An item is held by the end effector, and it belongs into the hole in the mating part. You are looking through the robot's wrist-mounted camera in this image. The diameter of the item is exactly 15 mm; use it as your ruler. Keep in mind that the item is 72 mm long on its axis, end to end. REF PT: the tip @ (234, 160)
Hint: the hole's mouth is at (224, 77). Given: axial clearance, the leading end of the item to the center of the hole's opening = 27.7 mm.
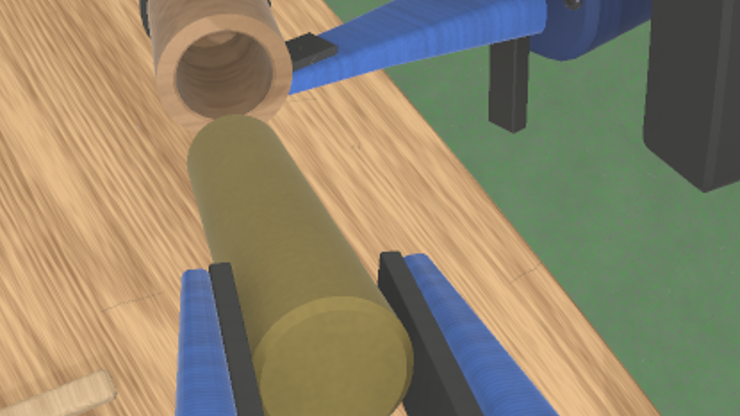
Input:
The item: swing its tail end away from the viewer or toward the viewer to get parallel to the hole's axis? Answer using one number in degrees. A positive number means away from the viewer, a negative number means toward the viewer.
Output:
+15

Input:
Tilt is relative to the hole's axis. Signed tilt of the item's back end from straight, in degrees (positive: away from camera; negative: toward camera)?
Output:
-15°

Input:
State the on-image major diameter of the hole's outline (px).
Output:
98 px

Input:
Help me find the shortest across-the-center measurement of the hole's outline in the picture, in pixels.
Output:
87 px

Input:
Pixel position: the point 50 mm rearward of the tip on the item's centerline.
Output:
(291, 283)

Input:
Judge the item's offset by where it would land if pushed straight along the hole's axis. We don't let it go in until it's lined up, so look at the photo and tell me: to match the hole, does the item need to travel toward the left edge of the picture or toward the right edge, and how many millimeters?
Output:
Toward the right edge, 1.7 mm

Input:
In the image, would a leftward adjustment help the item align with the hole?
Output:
No

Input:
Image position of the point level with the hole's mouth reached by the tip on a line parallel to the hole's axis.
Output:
(215, 81)

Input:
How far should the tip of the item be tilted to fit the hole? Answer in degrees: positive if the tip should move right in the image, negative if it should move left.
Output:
+3°

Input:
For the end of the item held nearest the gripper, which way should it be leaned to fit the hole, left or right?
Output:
left

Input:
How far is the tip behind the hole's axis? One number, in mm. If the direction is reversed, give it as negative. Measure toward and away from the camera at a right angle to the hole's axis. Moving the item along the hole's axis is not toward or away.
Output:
+0.3

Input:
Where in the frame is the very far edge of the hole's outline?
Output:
(235, 119)

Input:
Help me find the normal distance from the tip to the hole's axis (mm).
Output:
1.8 mm
